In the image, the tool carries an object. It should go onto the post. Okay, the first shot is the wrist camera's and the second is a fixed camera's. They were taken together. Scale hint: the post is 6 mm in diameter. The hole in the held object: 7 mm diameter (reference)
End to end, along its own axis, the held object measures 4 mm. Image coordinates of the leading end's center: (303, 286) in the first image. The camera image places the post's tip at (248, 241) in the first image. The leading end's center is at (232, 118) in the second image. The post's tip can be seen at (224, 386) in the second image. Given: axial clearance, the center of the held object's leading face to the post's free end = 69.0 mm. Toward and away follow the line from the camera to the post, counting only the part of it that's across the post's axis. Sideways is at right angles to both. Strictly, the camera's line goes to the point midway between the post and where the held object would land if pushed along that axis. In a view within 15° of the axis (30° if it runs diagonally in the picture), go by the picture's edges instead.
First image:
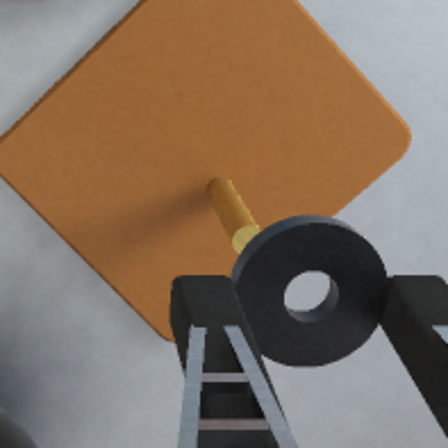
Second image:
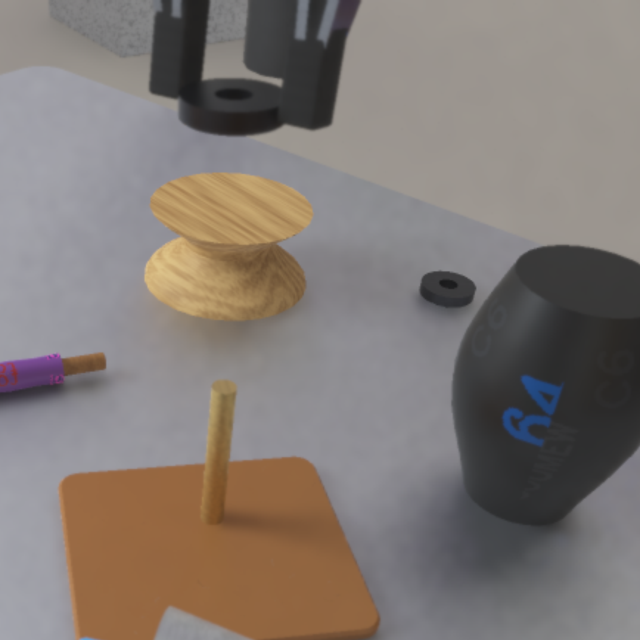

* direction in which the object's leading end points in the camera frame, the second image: [-0.01, 0.80, 0.60]
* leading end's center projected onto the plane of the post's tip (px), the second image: (207, 420)

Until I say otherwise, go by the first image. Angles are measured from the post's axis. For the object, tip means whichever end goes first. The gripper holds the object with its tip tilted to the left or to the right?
The tip is tilted to the left.
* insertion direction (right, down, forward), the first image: [0.05, -0.33, 0.94]

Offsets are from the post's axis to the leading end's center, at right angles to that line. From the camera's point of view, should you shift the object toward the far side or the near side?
The far side

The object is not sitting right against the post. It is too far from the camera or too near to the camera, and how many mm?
Too near to the camera, by 13.6 mm.
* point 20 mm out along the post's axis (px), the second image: (231, 313)

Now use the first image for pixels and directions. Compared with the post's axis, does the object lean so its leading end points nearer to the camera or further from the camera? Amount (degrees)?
nearer, 2°

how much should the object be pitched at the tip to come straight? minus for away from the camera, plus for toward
-2°
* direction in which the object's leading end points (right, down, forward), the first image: [0.00, -0.35, 0.94]
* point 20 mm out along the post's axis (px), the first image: (265, 272)
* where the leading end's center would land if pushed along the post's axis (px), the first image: (230, 171)

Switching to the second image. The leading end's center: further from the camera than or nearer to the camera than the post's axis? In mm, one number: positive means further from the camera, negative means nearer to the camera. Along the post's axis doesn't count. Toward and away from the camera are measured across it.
-13.8

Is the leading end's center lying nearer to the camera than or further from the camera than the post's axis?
nearer
